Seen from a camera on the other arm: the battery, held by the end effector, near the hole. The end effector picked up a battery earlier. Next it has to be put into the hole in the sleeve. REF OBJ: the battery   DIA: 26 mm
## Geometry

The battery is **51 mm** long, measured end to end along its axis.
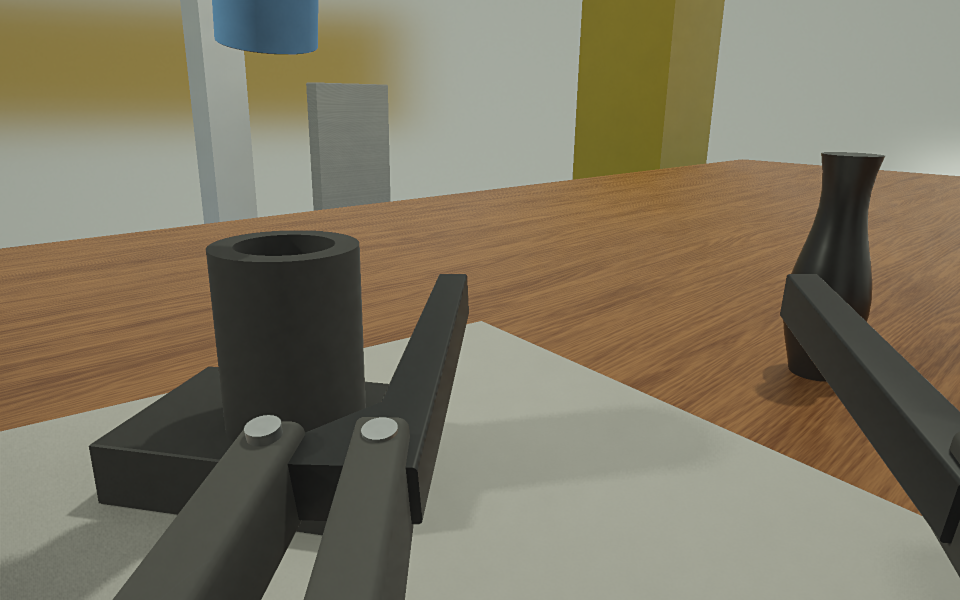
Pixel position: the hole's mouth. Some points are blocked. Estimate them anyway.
(284, 244)
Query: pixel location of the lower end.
(267, 43)
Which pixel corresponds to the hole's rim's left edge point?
(232, 246)
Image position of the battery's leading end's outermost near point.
(267, 54)
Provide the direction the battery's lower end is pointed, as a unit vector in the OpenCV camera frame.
[-0.13, 0.85, 0.50]
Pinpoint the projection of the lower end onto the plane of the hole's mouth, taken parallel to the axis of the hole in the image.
(282, 244)
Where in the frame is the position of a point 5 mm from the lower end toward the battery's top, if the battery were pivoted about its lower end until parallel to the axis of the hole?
(265, 23)
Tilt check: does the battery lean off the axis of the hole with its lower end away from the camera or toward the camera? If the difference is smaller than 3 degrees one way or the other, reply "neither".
Away
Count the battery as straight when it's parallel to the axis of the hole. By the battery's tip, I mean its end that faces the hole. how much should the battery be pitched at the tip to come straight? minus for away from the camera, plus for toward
+15°
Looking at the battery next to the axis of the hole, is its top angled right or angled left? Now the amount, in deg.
Right, 3 degrees
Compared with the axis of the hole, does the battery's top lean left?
No
